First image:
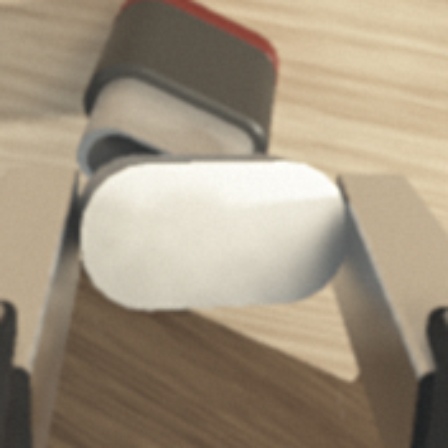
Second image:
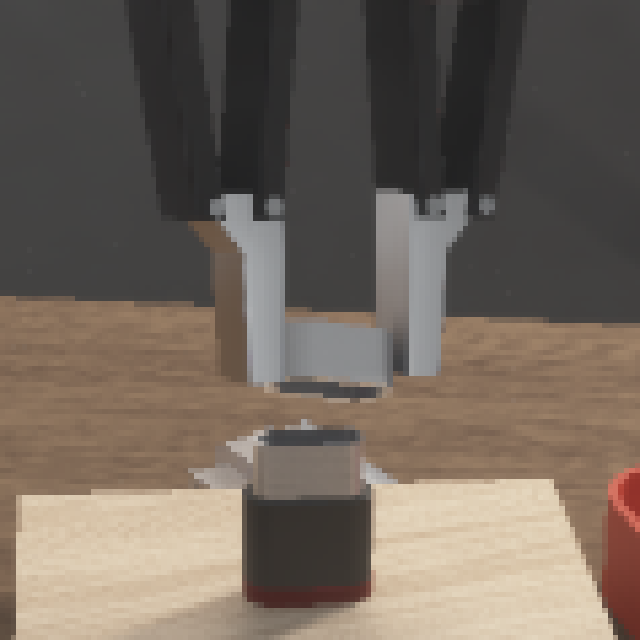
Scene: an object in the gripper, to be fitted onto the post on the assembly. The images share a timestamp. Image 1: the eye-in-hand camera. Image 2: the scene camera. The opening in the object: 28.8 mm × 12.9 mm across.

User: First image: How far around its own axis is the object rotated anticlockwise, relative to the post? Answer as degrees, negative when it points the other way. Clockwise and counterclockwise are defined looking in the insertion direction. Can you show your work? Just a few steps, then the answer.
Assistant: Across its leading end, its midline runs from [198, 282] to [198, 154]
Matched to the post, that would run from [170, 276] to [225, 160]
So it's rolled about 25° anticlockwise
Answer: 25
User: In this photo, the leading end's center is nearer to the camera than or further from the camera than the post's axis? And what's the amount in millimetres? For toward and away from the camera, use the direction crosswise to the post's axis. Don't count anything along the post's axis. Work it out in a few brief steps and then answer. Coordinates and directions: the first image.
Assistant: The first image: leading end at [198, 218], post at [161, 181]
The second image: leading end at [327, 389], post at [308, 437]
Let g be the gap along the axis, d the offset away from the first image's camera, and s the offset to the right in the first image
s ≈ 6.3 mm
In the first image it looks 3.7 mm out along the axis: 0.64 g + 0.77 d - 0.03 s = 3.7
In the second image it looks 11.5 mm out along the axis: 0.92 g - 0.37 d + 0.14 s = 11.5
Solving: g = 10.2 mm, d = -3.4 mm
Answer: 3.4 mm nearer
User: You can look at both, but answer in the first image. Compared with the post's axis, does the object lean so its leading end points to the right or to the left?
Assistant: Left
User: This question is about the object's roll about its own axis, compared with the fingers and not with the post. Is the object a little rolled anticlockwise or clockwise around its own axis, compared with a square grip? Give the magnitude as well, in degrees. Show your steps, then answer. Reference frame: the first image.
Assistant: Across its leading end, its midline runs from [198, 282] to [198, 154]
Square in the fingers, that would run from [196, 282] to [199, 154]
So it's rolled about 1° anticlockwise
Answer: 1° anticlockwise
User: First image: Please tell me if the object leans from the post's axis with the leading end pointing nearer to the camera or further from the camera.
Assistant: Further
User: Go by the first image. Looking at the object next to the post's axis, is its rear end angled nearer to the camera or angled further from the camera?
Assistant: Nearer
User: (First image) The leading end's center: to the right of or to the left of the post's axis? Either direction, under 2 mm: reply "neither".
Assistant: Right
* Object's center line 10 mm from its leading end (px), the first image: [211, 229]
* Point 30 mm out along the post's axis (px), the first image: [122, 330]
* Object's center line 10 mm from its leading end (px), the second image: [326, 349]
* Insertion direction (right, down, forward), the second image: [-0.01, 0.91, 0.40]
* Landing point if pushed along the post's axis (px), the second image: [327, 428]
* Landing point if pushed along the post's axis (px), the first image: [207, 173]
